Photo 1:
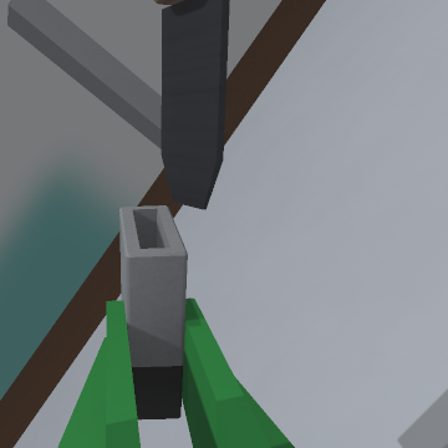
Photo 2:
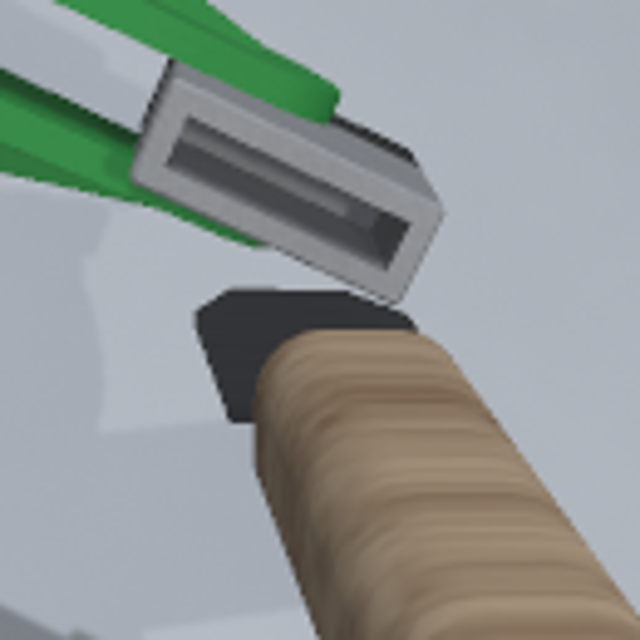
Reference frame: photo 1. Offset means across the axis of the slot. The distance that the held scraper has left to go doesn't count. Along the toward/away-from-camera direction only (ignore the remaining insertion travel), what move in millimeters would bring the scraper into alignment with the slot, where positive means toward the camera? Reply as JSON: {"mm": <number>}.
{"mm": 4}

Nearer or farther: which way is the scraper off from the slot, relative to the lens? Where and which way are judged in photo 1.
Farther

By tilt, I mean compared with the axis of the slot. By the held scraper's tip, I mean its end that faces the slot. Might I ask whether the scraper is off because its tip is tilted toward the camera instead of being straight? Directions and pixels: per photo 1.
Yes

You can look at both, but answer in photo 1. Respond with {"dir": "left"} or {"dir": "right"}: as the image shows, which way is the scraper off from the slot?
{"dir": "right"}
